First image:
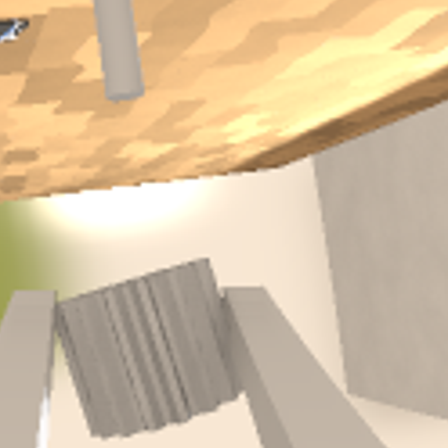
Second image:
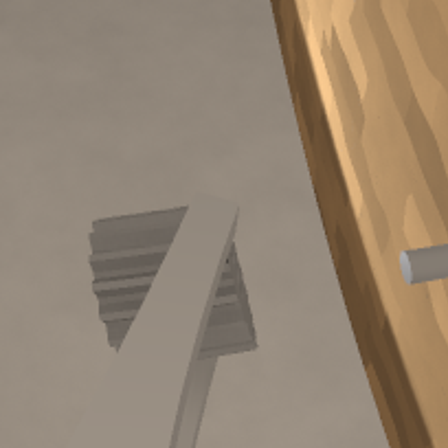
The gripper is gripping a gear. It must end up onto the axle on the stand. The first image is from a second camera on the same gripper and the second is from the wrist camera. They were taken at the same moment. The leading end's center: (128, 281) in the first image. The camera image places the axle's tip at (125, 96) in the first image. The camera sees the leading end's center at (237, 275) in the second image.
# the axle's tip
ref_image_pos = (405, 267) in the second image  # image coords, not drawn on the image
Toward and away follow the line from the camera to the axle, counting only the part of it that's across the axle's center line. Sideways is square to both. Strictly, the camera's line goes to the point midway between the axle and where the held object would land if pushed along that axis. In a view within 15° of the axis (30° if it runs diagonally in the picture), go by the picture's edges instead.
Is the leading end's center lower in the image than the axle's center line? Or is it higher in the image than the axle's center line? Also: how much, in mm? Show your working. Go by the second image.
Leading end at (237, 275), axle at (405, 267)
Gap along the axis ≈ 27.7 mm
Pushed straight on, it lands at (407, 254)
Its miss has a component of 12.6 px up in the image
Scale that way ≈ 5.84 px/mm
Offset = 12.6 / 5.84 = 2.2 mm
Final answer: Higher, 2.2 mm
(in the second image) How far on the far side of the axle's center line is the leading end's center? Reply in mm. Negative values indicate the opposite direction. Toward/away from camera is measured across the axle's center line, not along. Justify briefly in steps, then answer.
The second image: leading end at (237, 275), axle at (405, 267)
The first image: leading end at (128, 281), axle at (125, 96)
Let g be the gap along the axis, d the offset away from the second image's camera, and s the offset downward in the second image
s ≈ -2.2 mm
In the second image it looks 25.9 mm out along the axis: 0.96 g + 0.27 d = 25.9
In the first image it looks -3.3 mm across the axis (right is positive): 0.76 d + 0.65 s = -3.3
Solving: g = 27.7 mm, d = -2.5 mm
Final answer: -2.5
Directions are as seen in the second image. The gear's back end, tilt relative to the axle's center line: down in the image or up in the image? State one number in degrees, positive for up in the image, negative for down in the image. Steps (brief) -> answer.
Leading end at (237, 275)
20 mm back along its center line: (114, 293)
If it were straight, that would be at (110, 281)
The difference has a component of 12.5 px down in the image
At about 6.28 px/mm, that's 12.5 / 6.28 = 2.0 mm
Its back end leans asin(2.0 / 20) = 6° that way, so its leading end points up in the image
Final answer: -6
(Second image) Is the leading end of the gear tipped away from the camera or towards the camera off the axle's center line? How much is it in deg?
Towards, 7°
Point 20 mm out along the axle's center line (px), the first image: (144, 227)
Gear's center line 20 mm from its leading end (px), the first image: (169, 408)
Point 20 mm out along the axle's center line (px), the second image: (286, 283)
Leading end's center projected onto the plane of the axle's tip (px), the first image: (103, 99)
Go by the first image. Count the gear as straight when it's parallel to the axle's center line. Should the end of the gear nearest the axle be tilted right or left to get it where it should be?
right
